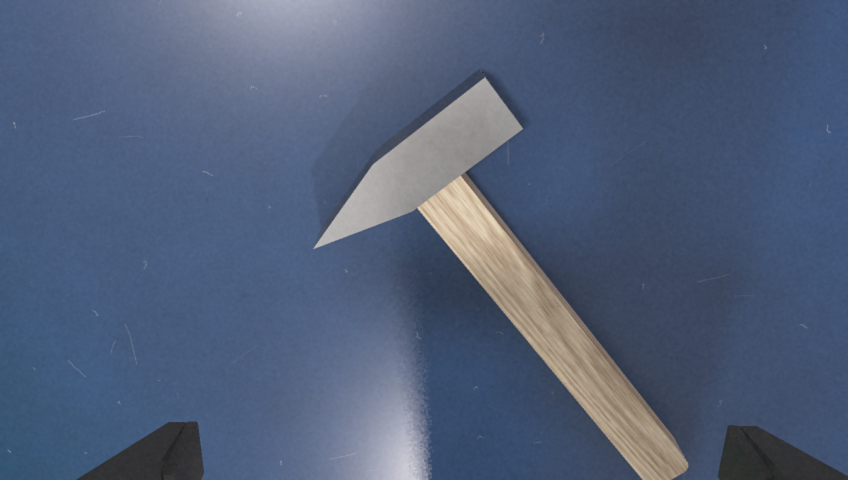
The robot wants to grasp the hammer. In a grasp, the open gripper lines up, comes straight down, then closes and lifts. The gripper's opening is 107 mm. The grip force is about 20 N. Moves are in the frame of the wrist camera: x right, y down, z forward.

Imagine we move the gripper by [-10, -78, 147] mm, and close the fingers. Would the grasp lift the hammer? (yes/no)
yes
